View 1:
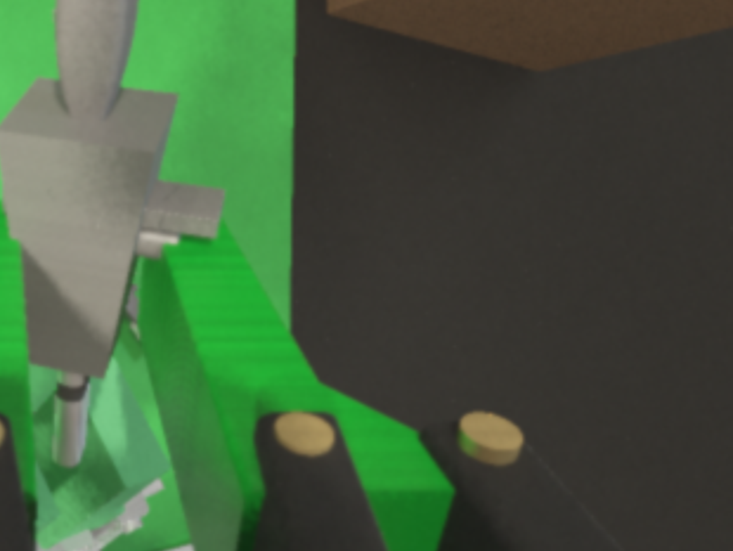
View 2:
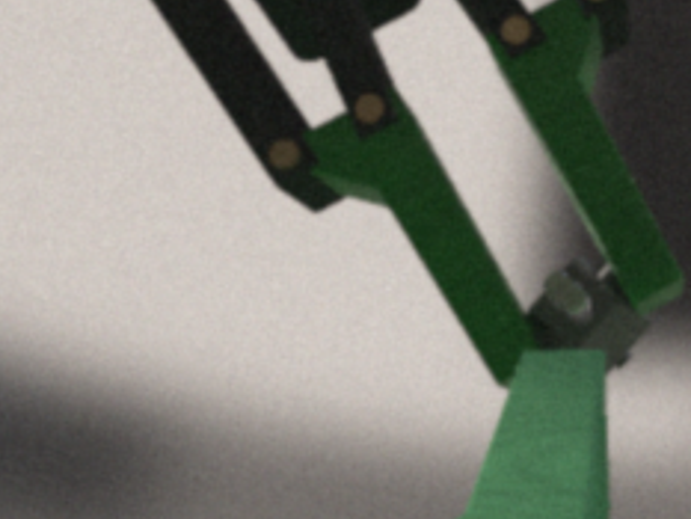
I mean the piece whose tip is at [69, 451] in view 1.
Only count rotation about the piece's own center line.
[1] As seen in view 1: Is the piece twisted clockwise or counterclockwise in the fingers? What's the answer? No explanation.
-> Clockwise
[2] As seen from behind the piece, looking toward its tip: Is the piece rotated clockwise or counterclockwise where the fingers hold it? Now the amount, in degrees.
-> 18° clockwise
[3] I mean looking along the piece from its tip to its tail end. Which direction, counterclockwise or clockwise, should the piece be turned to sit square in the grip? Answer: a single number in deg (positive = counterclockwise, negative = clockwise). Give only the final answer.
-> -18
